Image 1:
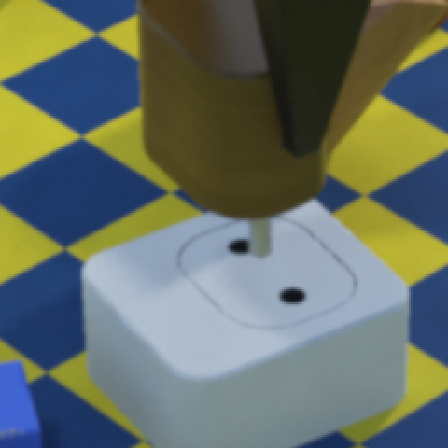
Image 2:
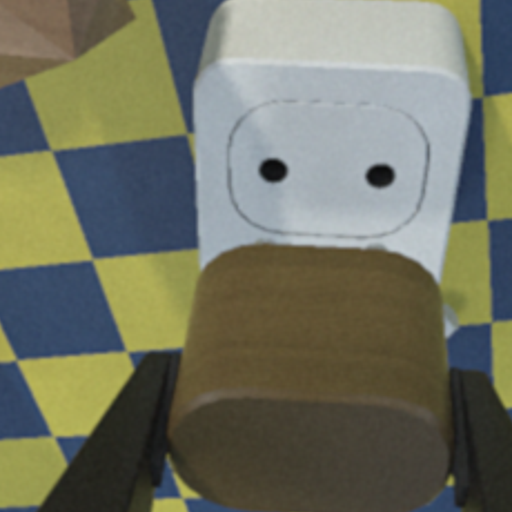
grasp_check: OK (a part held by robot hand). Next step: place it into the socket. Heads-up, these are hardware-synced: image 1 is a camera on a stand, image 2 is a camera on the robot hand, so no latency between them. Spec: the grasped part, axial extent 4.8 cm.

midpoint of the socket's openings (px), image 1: (266, 271)
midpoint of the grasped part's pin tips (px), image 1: (234, 228)
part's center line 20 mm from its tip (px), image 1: (232, 142)
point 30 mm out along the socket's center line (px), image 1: (265, 144)
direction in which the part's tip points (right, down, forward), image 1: [-0.01, 0.80, 0.60]
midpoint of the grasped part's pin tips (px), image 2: (320, 248)
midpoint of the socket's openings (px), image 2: (326, 173)
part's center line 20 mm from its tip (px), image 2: (315, 326)
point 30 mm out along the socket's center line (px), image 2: (321, 281)
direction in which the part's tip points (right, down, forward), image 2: [0.09, -0.68, 0.73]
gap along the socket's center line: 12.8 mm
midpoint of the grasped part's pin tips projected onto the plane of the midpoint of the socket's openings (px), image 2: (322, 205)
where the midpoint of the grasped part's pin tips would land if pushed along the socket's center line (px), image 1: (235, 281)
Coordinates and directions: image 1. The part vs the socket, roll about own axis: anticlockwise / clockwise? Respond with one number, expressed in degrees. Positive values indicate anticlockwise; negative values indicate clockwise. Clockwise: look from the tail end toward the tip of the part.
0
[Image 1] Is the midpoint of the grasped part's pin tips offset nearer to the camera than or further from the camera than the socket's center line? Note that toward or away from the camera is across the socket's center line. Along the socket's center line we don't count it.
nearer
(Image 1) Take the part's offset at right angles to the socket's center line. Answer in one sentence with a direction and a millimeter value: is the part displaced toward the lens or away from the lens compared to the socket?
It is displaced 3.3 mm toward the lens.
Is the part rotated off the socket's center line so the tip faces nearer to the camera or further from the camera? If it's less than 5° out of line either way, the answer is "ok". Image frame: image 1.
ok
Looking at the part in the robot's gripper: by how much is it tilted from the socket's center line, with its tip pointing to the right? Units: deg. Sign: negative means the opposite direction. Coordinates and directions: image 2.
0
